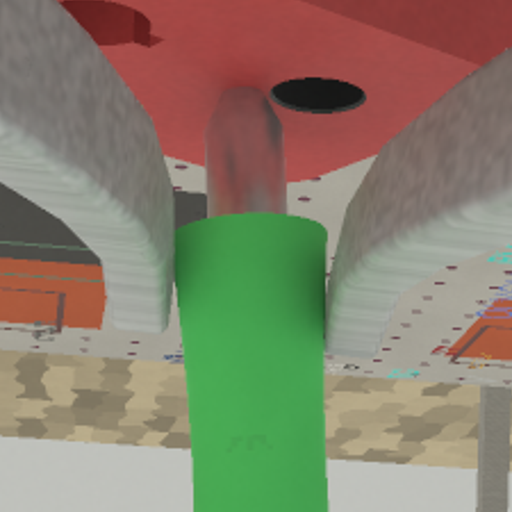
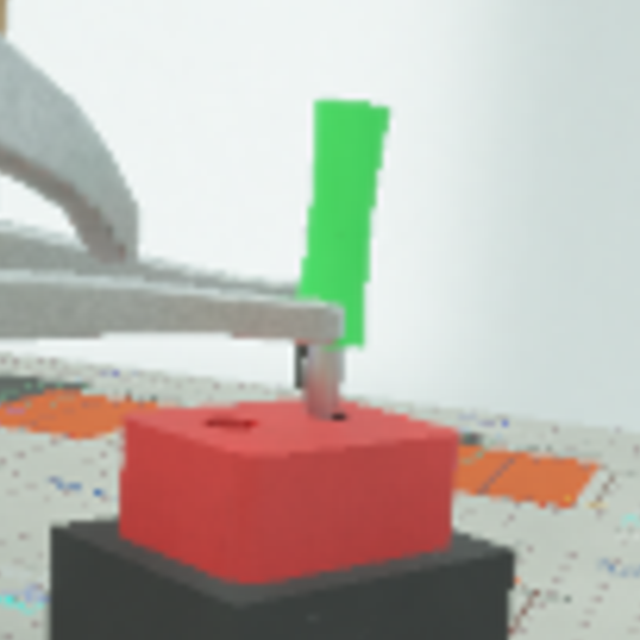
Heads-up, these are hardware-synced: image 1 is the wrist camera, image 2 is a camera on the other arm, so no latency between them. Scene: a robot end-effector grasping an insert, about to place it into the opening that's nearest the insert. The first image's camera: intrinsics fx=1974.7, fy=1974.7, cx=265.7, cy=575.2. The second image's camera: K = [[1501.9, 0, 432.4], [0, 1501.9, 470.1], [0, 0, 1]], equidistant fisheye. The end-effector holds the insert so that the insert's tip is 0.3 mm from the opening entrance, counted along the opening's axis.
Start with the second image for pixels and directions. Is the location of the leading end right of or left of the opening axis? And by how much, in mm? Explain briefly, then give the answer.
Leading end at (319, 418), opening at (329, 414)
Gap along the axis ≈ 0.3 mm
Pushed straight in, it lands at (319, 420)
Its miss has a component of 9.3 px left
Scale that way ≈ 6.95 px/mm
Offset = 9.3 / 6.95 = 1.3 mm
Answer: Left, 1.3 mm

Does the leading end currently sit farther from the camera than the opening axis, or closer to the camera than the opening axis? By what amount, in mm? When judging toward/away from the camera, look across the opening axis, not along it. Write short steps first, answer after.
The second image: leading end at (319, 418), opening at (329, 414)
The first image: leading end at (241, 94), opening at (317, 96)
Let g be the gap along the axis, d the offset away from the second image's camera, and s the offset to the right in the second image
s ≈ -1.3 mm
In the second image it looks -0.6 mm out along the axis: 0.98 g + 0.18 d = -0.6
In the first image it looks -5.4 mm across the axis (right is positive): 0.99 d + 0.16 s = -5.4
Solving: g = 0.4 mm, d = -5.2 mm
Answer: Closer, 5.2 mm

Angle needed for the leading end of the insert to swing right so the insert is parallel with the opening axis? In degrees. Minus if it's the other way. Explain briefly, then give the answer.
Leading end at (319, 418)
30 mm back along its center line: (341, 207)
If it were straight, that would be at (336, 207)
The difference has a component of 5.3 px right
At about 7.13 px/mm, that's 5.3 / 7.13 = 0.7 mm
Its rear end leans asin(0.7 / 30) = 1° that way, so its leading end points left
Answer: 1

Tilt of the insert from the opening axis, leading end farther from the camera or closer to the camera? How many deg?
Closer, 5°
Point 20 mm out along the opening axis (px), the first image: (305, 370)
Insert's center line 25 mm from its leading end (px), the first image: (258, 440)
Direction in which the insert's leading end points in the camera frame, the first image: [-0.05, -0.99, 0.12]
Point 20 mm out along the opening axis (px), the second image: (340, 277)
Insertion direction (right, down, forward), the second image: [-0.09, 0.97, 0.21]
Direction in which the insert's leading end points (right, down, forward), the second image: [-0.11, 0.99, 0.12]
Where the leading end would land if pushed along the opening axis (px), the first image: (242, 90)

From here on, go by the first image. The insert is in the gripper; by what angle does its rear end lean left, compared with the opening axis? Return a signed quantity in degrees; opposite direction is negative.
-5

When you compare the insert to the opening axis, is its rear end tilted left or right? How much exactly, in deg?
Right, 5°

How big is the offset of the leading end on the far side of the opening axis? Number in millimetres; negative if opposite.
-0.4
